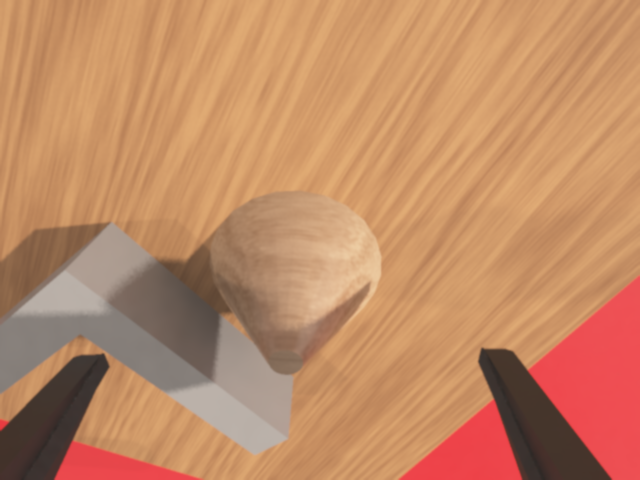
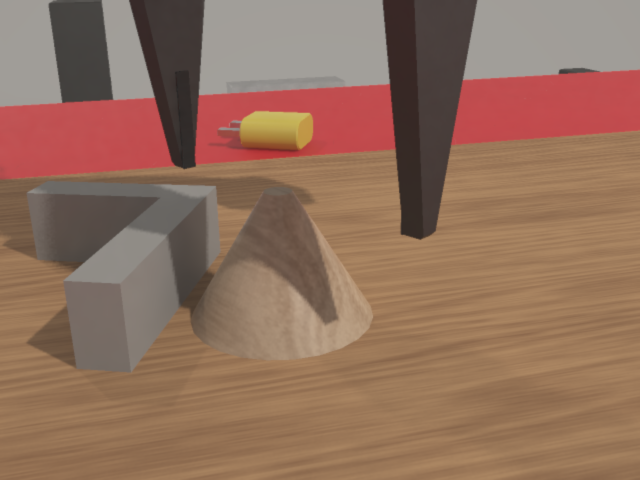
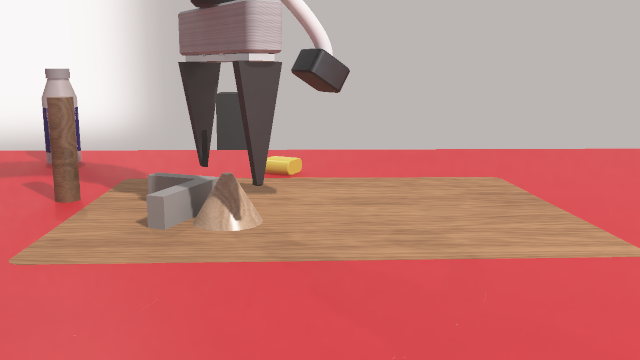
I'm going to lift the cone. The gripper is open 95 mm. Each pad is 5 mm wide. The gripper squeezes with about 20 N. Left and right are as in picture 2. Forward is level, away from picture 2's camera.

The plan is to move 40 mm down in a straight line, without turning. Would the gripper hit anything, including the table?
Yes
